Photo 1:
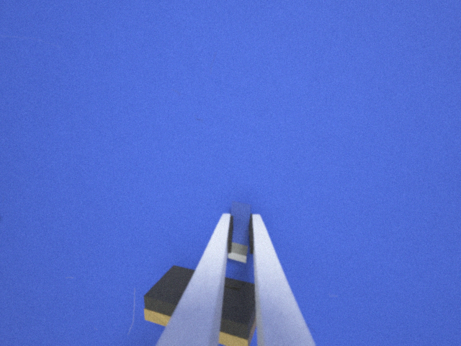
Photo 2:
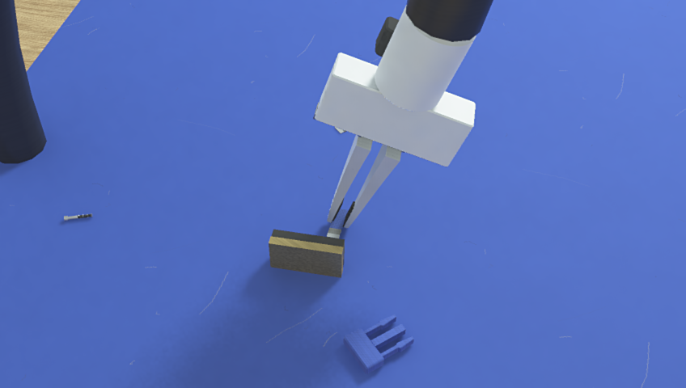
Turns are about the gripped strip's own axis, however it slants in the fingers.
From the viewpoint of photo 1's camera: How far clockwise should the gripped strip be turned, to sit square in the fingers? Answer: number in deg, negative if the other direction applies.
-19

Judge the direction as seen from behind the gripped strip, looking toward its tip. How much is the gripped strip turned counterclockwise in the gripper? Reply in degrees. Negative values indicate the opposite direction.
-19
